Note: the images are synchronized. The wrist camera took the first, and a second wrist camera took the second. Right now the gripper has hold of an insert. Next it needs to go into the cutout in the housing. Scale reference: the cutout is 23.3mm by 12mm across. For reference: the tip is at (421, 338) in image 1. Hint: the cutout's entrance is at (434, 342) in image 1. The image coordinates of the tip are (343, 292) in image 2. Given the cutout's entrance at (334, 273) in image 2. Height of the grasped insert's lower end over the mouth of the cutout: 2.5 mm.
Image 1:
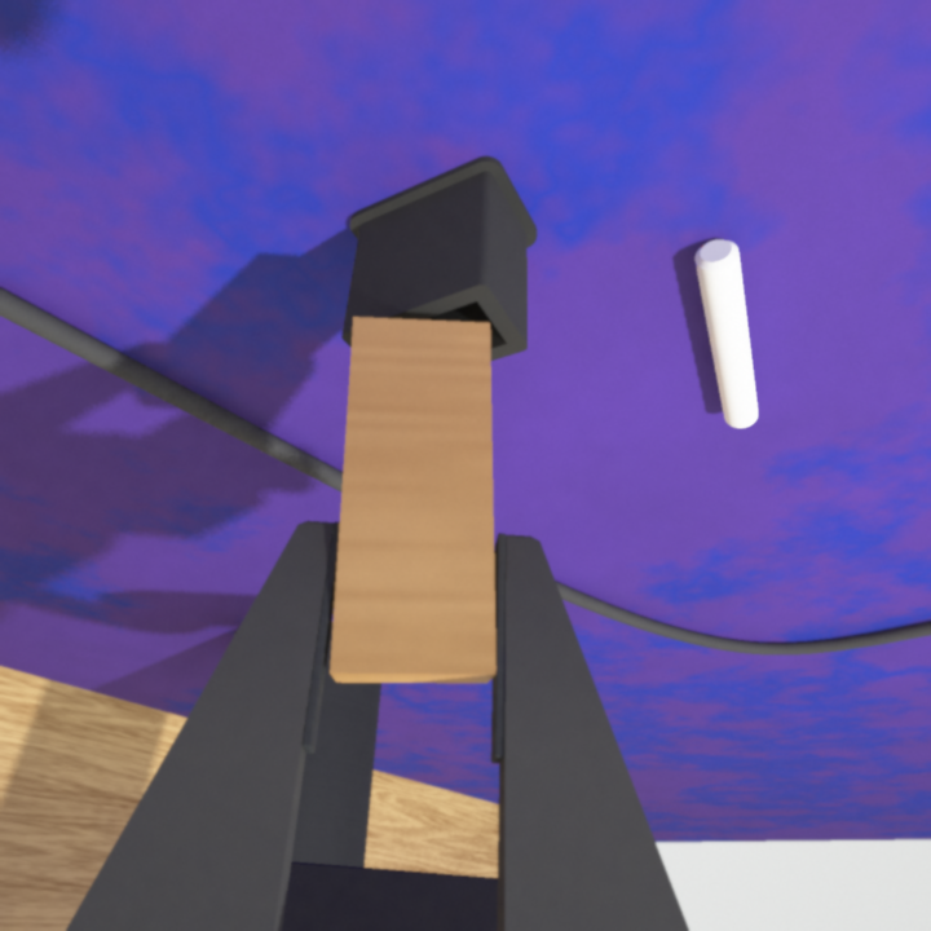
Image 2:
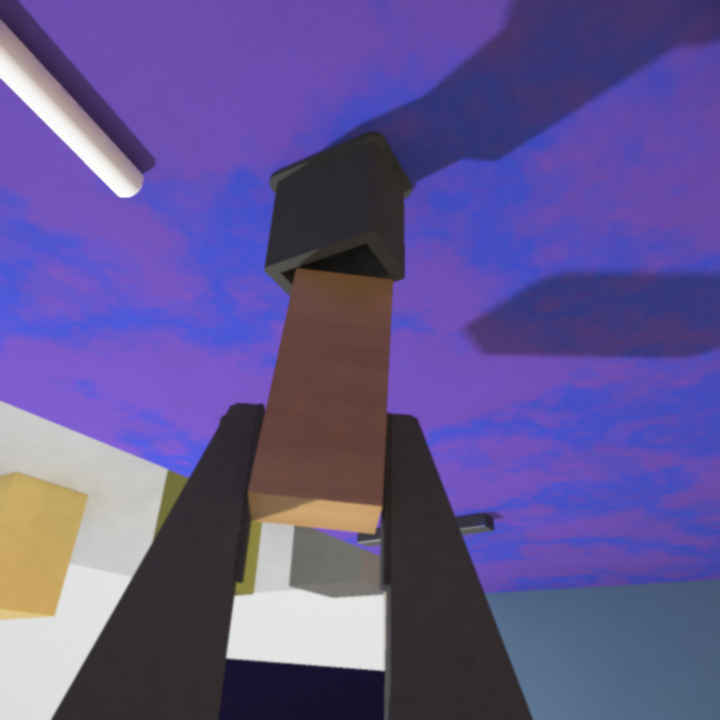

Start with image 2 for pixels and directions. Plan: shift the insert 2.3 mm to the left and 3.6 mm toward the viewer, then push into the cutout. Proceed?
Not yet. Tilt the insert's back end 3° to the right and 9° away from the viewer, pivoting on its tip. Turn it 33° anticlockwise, as seen from its back end. Then make that move, and guide it straight in.

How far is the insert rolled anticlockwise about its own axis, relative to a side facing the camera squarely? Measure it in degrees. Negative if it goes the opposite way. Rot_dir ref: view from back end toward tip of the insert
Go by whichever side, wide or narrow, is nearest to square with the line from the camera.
1
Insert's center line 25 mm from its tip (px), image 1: (418, 471)
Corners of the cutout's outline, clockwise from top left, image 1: (362, 340), (477, 300), (507, 343), (398, 378)
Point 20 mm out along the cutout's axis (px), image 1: (427, 433)
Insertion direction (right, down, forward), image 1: [0.04, -0.85, 0.52]
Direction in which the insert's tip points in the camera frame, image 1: [0.00, -0.92, 0.38]
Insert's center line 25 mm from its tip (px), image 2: (332, 372)
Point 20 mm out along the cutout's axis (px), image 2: (329, 344)
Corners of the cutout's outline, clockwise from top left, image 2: (280, 272), (366, 243), (389, 274), (306, 299)
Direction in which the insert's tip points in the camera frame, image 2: [0.07, -0.76, 0.64]
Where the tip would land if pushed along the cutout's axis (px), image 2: (343, 283)
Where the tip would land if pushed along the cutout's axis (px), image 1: (422, 327)
